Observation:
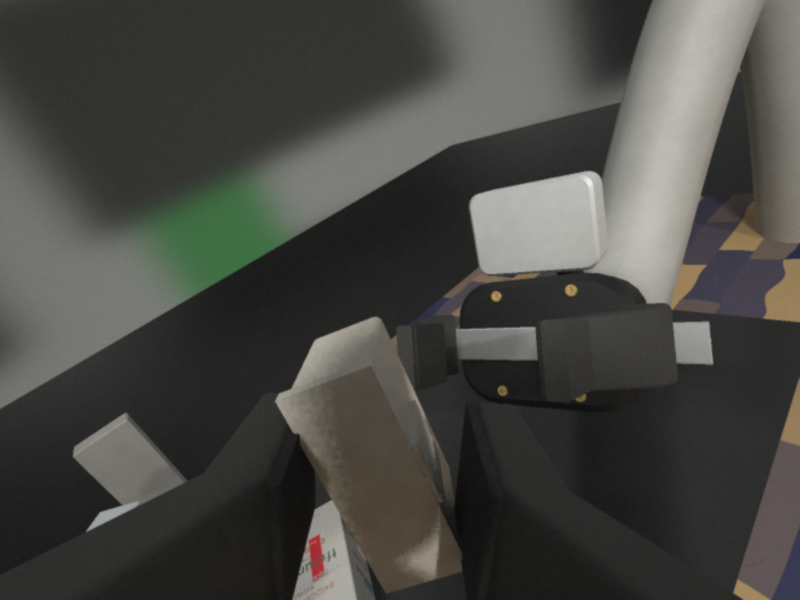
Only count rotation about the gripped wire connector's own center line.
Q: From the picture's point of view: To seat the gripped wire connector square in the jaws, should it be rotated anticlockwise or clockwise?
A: Clockwise
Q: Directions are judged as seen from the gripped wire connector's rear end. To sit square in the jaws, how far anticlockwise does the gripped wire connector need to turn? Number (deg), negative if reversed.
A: -25.2
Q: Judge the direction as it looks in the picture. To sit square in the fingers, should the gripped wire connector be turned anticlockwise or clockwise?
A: Clockwise
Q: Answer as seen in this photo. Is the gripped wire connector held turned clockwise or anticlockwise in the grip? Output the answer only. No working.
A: Anticlockwise
